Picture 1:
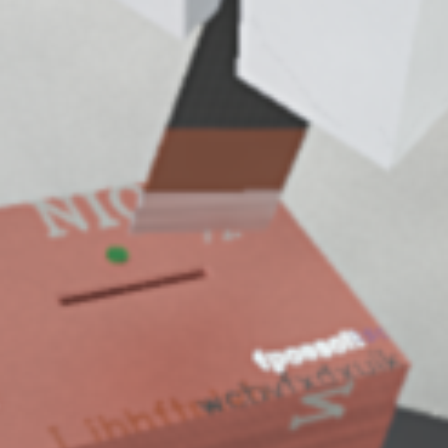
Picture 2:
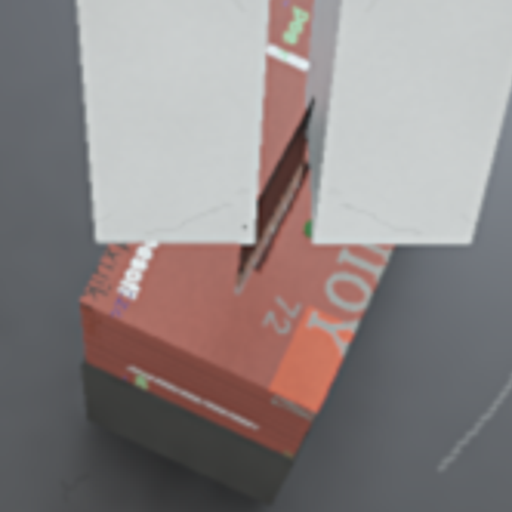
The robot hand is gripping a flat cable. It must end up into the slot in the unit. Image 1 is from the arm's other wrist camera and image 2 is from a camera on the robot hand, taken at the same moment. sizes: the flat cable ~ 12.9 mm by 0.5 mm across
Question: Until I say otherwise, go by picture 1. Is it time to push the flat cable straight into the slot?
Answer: Not yet. Tilt the flat cable's rear end 6.2 degrees left and 4.9 degrees toward the camera, pivoting on its tip. Twist it 2.9 degrees counterclockwise, as seen from its rear end. Move the flat cable 3.9 mm left and 2.8 mm toward the camera. Then push it straight in.

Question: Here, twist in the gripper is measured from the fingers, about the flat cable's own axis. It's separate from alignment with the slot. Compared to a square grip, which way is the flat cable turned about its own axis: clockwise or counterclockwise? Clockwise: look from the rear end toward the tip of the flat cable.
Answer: clockwise
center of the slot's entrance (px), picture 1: x=136, y=284
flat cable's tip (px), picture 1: x=198, y=230
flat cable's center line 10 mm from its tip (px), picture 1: x=238, y=128
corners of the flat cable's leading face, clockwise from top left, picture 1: x=127, y=230, x=263, y=226, x=266, y=230, x=130, y=234
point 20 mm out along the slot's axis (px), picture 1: x=181, y=81
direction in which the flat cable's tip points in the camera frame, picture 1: [-0.30, 0.76, 0.57]
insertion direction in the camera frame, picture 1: [-0.19, 0.74, 0.64]
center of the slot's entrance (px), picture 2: x=281, y=215
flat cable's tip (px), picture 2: x=267, y=238
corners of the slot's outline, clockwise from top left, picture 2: x=303, y=160, x=311, y=164, x=259, y=271, x=251, y=268
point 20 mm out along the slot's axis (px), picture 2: x=304, y=135
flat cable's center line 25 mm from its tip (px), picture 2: x=279, y=170
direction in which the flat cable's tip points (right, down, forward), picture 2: [0.00, 0.10, 0.99]
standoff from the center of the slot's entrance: 4.7 mm
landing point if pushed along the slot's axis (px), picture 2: x=262, y=254
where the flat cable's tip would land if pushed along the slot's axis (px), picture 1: x=187, y=274
